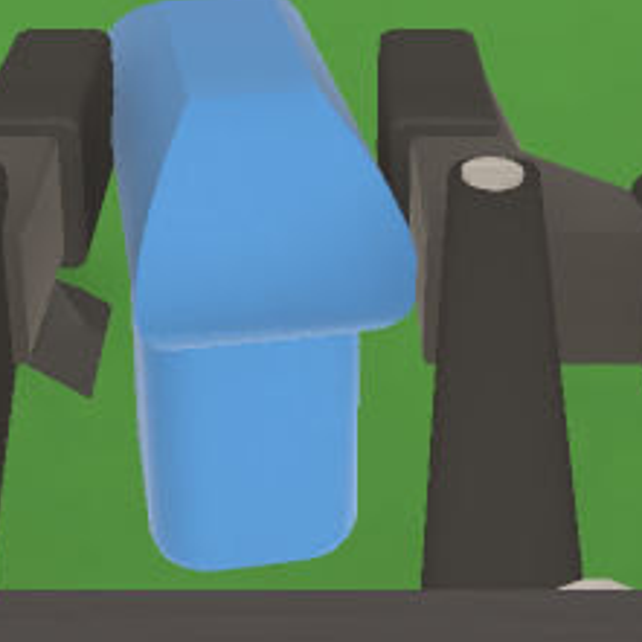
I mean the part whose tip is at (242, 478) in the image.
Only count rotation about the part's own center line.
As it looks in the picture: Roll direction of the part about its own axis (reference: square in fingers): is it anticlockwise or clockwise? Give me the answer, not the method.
anticlockwise
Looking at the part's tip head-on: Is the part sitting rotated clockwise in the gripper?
yes
